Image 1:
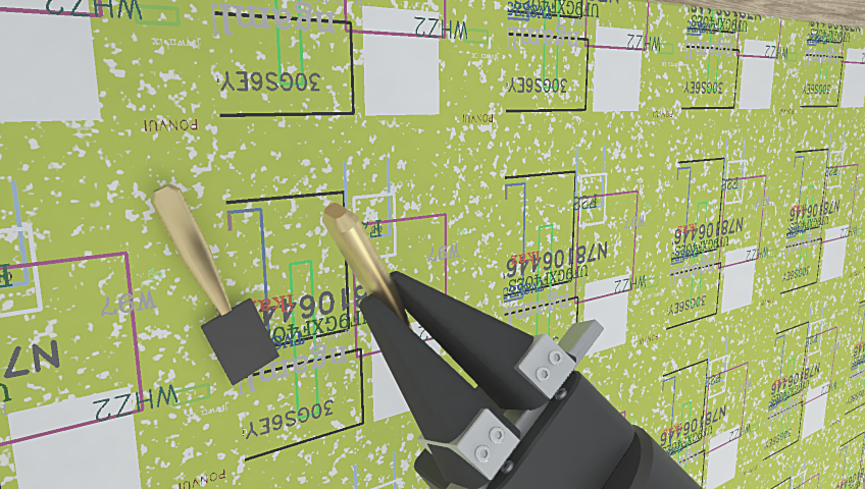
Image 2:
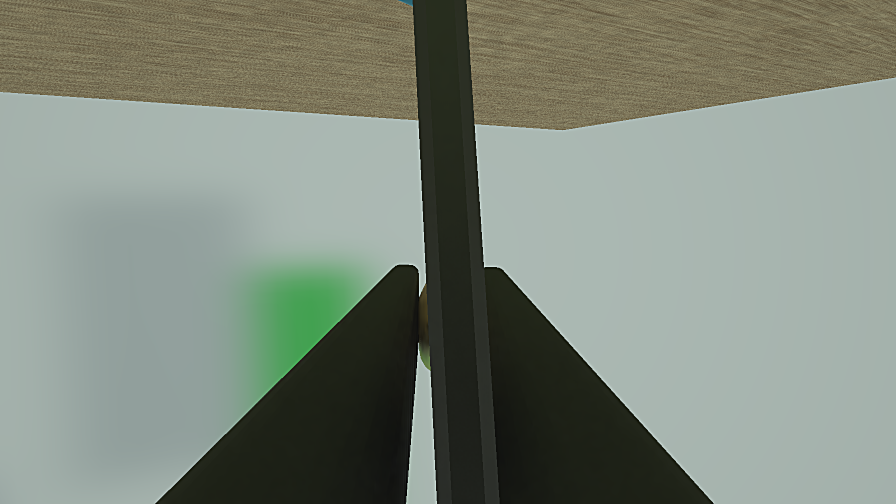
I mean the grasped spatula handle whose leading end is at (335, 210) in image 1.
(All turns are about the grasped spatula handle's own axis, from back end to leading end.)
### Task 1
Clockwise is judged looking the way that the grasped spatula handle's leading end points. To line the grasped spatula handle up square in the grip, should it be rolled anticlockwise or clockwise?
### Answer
Clockwise
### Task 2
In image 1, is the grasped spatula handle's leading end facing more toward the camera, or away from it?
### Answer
Toward
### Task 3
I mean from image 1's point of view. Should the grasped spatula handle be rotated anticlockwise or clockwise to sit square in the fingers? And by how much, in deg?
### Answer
Anticlockwise, 5°
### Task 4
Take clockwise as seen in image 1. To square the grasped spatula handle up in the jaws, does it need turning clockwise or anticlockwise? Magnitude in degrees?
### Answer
Anticlockwise, 5°
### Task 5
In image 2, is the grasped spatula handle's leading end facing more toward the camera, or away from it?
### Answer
Away
